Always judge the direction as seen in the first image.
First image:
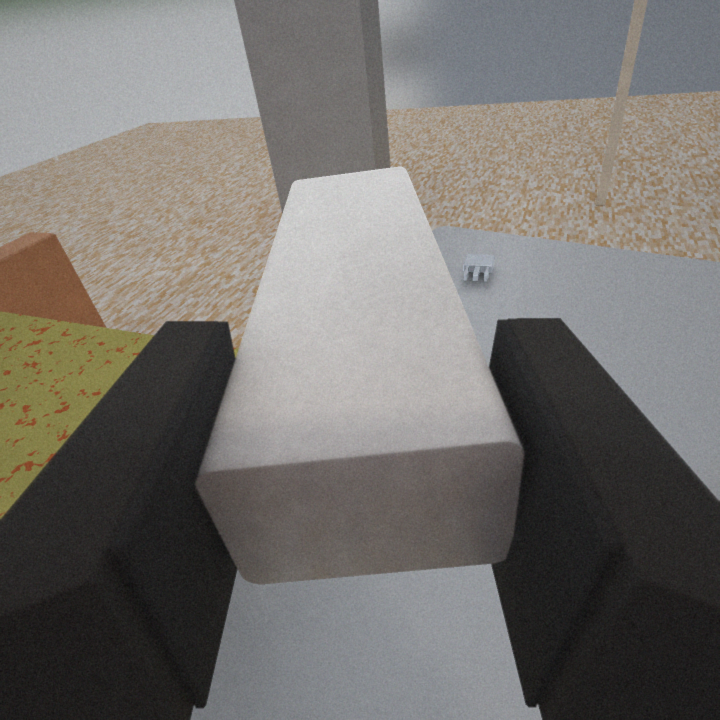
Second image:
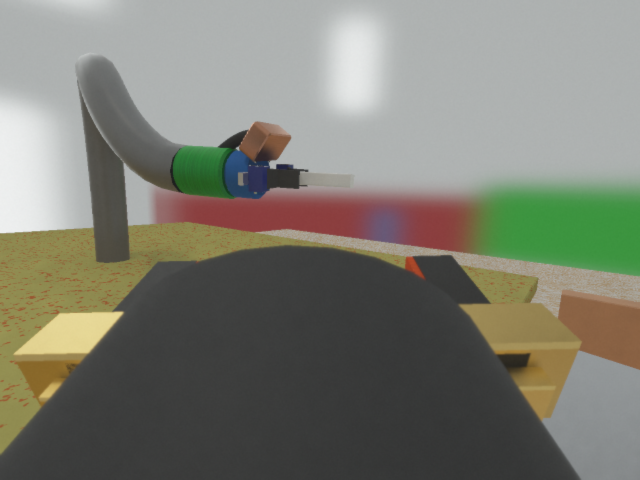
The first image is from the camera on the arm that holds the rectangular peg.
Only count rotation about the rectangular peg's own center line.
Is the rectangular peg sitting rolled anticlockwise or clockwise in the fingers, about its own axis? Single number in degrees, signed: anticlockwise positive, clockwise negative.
6

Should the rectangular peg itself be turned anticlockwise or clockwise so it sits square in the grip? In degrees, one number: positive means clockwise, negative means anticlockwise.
6
